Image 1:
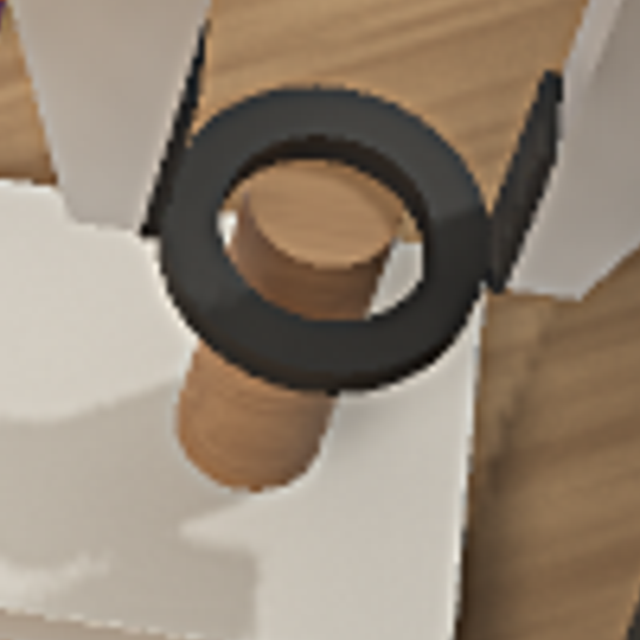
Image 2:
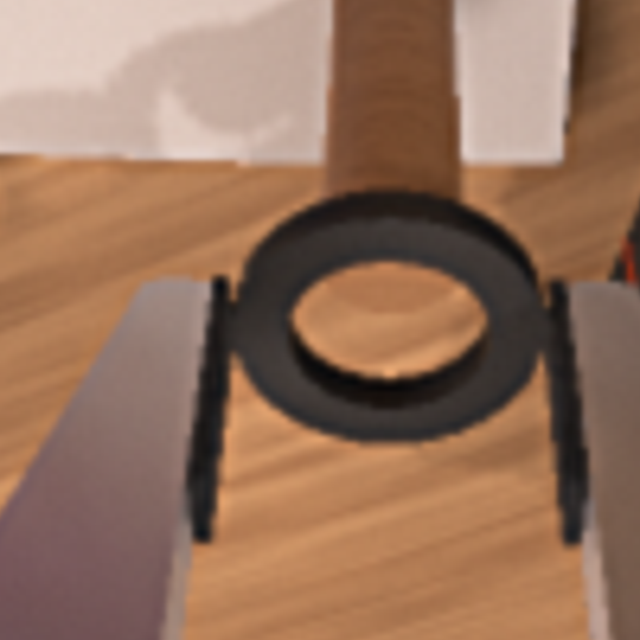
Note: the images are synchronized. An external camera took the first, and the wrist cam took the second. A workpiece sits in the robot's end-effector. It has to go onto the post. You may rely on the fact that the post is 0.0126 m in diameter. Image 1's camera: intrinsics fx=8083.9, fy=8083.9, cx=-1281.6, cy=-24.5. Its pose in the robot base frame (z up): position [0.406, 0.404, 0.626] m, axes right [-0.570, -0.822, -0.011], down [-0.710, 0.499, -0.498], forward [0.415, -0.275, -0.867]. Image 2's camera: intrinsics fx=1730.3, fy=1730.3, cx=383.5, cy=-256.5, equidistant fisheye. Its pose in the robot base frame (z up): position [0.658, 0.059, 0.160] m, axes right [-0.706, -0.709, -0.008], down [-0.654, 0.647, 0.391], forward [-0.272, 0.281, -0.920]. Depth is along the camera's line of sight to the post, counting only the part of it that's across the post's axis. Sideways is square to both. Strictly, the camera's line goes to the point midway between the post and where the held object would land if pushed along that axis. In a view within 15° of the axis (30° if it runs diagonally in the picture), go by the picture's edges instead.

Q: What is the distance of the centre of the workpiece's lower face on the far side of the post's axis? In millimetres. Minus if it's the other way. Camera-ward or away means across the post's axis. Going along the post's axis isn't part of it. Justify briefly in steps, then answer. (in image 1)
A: Image 1: leading end at (318, 252), post at (326, 197)
Image 2: leading end at (389, 306), post at (392, 259)
Let g be the gap along the axis, d the offset away from image 1's camera, and s the offset to the right in image 1
s ≈ 0.8 mm
In image 1 it looks -4.4 mm out along the axis: 0.5 g + 0.87 d = -4.4
In image 2 it looks 4.1 mm out along the axis: 0.64 g - 0.75 d + 0.15 s = 4.1
Solving: g = 0.2 mm, d = -5.2 mm
Final answer: -5.2
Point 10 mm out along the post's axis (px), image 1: (346, 138)
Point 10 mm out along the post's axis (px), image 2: (391, 339)
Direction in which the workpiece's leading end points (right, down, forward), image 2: [0.01, -0.39, 0.92]
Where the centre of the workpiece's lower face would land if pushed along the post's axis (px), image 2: (389, 305)
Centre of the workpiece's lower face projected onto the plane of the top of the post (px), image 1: (318, 252)
